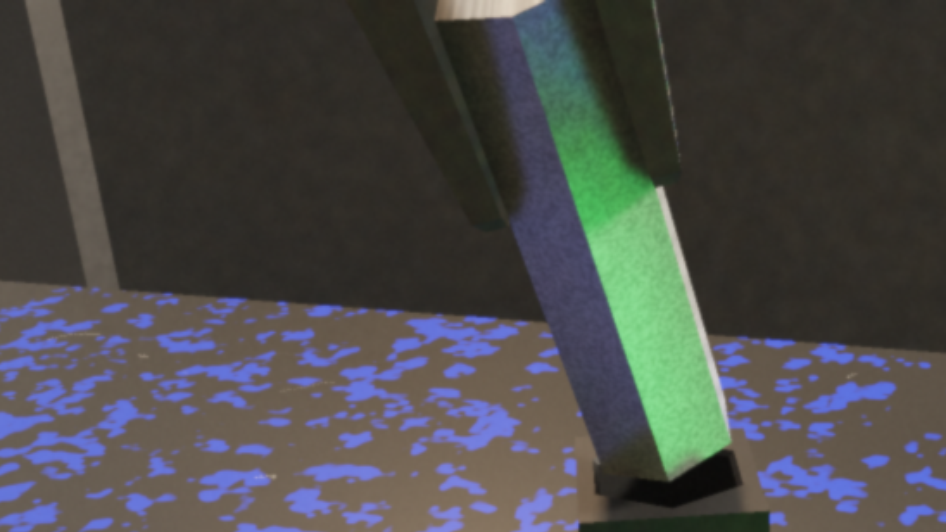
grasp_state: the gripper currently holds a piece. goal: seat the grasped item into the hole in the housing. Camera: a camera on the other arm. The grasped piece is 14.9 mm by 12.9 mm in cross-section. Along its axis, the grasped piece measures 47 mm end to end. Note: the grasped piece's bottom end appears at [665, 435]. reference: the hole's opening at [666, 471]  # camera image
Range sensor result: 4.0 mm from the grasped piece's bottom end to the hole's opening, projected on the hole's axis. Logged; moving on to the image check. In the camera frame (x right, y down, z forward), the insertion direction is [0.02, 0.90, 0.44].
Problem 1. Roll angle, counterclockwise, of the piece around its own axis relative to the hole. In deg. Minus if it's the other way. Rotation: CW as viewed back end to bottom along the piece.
-2.9

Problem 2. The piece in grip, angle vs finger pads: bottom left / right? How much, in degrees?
0.0°

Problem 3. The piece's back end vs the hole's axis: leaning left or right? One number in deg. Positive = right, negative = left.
-13.1

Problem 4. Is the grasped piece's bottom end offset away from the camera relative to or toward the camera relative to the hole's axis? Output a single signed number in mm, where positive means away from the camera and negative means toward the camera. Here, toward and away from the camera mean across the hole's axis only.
0.0

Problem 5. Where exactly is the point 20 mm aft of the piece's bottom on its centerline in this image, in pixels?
[608, 265]

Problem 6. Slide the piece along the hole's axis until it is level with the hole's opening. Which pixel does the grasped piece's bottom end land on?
[666, 471]

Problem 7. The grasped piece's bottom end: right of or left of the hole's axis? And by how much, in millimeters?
0.0 mm

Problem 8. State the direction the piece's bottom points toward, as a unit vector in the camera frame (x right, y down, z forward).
[0.23, 0.75, 0.62]

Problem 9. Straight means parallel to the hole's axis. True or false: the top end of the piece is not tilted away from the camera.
True

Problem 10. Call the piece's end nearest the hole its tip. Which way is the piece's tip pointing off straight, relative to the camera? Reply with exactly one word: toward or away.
away

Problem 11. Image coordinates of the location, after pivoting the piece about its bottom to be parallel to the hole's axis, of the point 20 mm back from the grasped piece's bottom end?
[657, 239]

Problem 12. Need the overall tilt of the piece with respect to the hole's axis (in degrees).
18.4
